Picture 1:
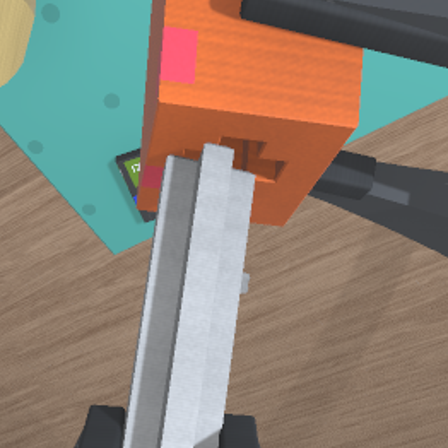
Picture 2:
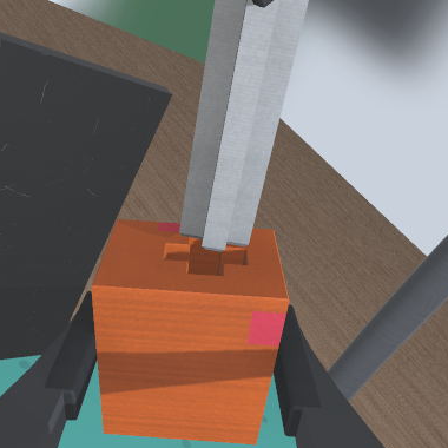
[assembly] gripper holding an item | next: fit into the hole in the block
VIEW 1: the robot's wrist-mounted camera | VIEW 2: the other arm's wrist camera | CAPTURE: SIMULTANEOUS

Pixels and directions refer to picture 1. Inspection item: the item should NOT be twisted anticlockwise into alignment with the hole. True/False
False

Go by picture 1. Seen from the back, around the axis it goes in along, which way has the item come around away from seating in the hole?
Clockwise

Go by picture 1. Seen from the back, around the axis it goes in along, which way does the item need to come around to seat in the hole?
Counterclockwise

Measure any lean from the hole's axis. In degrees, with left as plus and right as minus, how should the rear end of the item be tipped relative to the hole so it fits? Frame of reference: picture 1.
-4°

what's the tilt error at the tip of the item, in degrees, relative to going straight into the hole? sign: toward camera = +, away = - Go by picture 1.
-6°

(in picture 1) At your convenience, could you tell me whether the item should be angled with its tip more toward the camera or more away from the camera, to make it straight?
Toward

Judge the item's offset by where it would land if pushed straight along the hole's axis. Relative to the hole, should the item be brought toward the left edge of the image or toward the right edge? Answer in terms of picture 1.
It should be brought toward the right edge.

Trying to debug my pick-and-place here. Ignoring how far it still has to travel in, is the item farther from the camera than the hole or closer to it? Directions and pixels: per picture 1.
Closer

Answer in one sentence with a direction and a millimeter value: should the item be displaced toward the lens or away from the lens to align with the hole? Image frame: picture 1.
It should be displaced 2.2 mm away from the lens.
